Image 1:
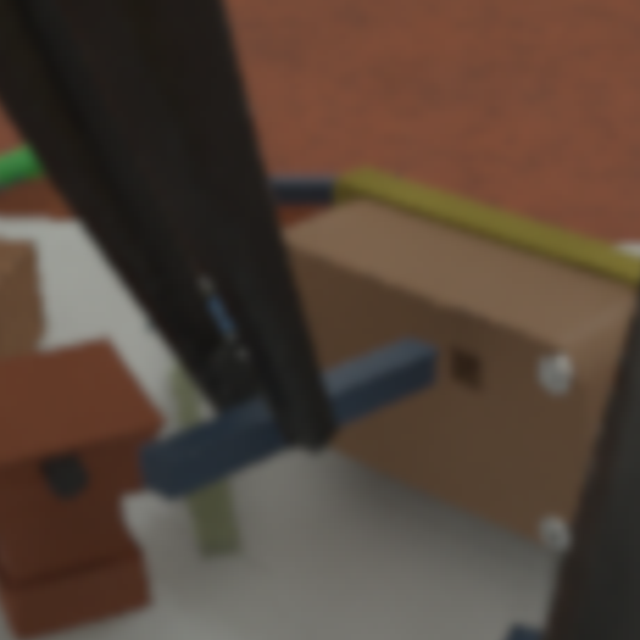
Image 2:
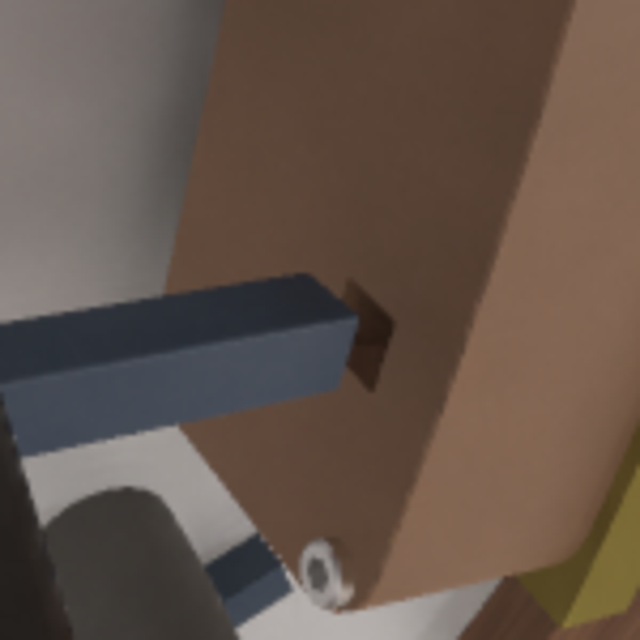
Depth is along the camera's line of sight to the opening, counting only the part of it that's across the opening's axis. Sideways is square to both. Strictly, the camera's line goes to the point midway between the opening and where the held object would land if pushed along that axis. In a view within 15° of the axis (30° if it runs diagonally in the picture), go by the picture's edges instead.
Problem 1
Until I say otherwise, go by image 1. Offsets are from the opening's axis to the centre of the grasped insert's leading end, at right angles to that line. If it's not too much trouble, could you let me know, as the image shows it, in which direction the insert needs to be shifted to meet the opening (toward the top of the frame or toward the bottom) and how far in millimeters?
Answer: Toward the bottom of the frame, 5.0 mm
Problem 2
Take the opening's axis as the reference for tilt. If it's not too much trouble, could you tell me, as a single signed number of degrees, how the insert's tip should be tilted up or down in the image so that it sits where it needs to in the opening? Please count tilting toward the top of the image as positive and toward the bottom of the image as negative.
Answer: +4°
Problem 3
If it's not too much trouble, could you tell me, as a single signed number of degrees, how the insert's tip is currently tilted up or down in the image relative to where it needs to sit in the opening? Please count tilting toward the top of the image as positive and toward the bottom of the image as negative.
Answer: -4°
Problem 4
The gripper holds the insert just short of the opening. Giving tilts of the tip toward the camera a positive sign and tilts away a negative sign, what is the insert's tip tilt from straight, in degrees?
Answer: -4°
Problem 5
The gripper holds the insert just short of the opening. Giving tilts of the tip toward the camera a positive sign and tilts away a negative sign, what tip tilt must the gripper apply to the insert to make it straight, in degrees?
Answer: +4°
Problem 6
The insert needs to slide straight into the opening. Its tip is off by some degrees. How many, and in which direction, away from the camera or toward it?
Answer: 4 degrees, away from the camera.
